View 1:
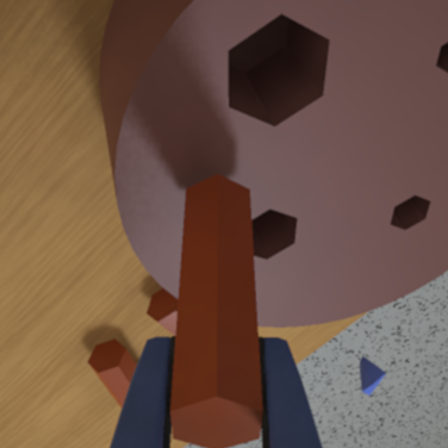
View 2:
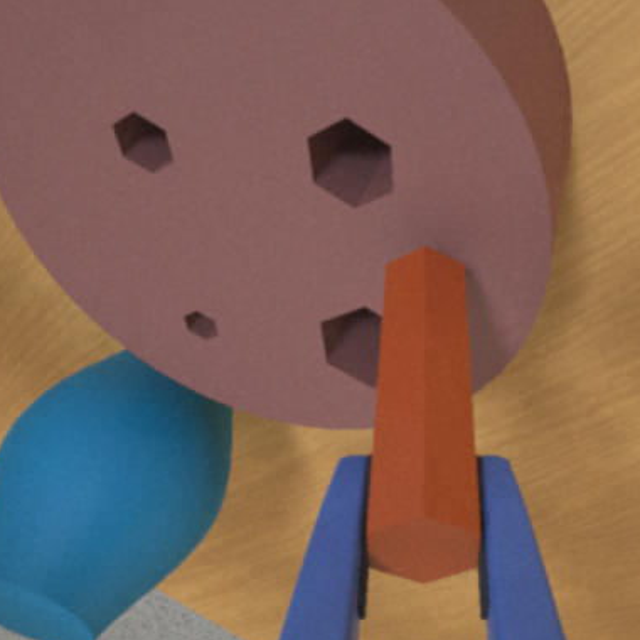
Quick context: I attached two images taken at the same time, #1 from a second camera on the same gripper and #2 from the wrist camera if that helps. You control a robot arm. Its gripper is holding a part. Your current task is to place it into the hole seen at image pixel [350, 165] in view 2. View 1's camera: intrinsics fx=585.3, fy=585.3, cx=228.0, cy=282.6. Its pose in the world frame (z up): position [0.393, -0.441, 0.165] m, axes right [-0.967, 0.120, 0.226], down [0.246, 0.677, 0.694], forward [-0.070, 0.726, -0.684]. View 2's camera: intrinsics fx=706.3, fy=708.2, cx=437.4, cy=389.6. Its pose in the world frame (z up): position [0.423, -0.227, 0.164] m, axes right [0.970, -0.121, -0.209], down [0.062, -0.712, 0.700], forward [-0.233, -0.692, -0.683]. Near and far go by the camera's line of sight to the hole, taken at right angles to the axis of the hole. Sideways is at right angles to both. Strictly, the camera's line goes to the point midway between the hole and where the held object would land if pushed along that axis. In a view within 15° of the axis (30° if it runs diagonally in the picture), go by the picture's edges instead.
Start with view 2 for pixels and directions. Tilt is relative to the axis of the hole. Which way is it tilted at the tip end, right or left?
left

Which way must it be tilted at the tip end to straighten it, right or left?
right

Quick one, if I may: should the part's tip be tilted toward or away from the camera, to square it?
Toward

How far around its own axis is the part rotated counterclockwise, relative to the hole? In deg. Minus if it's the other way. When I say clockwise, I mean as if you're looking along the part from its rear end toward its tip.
-1

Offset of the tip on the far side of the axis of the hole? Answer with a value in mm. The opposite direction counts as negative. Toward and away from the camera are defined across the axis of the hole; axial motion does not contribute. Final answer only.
+14.1
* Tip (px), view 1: (217, 203)
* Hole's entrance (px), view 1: (268, 235)
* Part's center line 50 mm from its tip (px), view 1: (217, 331)
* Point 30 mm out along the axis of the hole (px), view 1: (294, 296)
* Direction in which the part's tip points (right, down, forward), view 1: [-0.01, -0.71, 0.70]
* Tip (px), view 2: (425, 283)
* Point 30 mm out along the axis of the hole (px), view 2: (308, 235)
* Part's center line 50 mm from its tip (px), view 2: (424, 437)
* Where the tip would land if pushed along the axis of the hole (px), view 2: (433, 261)
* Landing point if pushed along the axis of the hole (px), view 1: (211, 185)
